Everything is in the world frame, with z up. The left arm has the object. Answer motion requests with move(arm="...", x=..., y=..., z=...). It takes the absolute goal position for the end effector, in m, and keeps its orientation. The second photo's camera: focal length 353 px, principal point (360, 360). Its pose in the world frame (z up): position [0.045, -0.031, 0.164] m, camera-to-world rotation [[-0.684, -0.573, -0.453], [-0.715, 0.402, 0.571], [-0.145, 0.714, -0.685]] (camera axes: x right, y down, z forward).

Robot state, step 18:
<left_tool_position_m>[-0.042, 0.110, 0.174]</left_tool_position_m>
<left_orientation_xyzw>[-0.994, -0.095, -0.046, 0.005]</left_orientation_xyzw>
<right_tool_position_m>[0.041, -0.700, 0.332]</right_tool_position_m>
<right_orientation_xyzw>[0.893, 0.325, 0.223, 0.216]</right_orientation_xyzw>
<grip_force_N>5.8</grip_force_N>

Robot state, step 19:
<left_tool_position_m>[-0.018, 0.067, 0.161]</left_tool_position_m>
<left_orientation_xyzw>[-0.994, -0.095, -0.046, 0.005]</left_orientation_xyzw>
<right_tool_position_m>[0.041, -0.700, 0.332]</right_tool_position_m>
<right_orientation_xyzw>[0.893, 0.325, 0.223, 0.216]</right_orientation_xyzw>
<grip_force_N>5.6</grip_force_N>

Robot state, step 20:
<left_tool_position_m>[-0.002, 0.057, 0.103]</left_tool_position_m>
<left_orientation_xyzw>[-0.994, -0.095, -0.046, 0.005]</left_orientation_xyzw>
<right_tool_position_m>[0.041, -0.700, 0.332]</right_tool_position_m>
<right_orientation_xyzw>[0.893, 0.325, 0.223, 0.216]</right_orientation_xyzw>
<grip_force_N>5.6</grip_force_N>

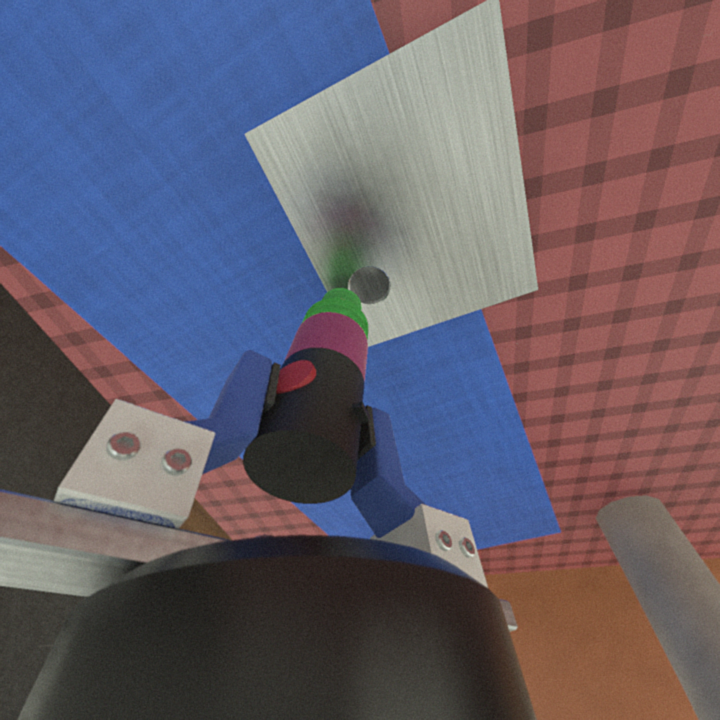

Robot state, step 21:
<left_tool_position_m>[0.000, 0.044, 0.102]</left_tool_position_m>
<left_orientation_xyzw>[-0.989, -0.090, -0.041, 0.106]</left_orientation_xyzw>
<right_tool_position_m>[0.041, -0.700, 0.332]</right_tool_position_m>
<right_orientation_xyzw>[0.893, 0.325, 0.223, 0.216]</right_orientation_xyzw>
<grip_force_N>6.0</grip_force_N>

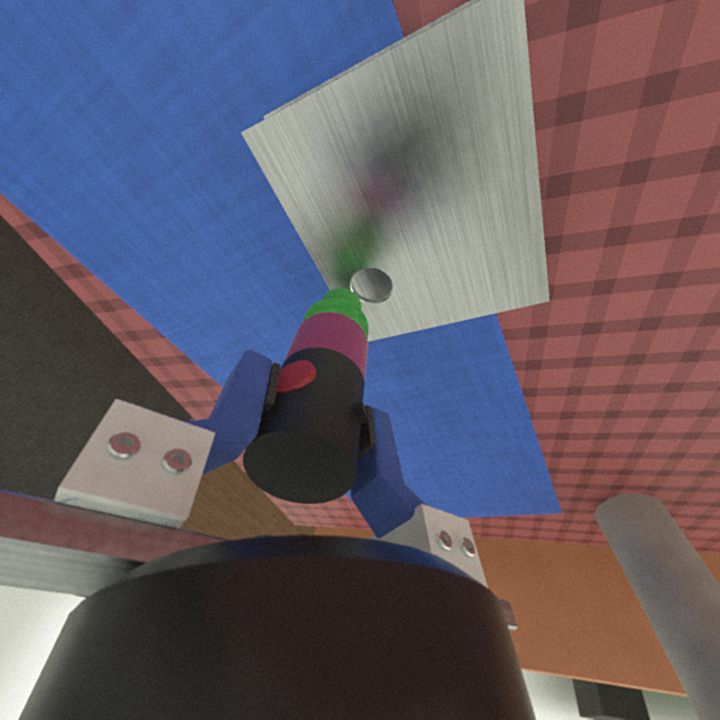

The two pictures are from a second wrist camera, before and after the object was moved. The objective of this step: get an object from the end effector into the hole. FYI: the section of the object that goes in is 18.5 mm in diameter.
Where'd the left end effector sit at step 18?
[-0.042, 0.110, 0.174]
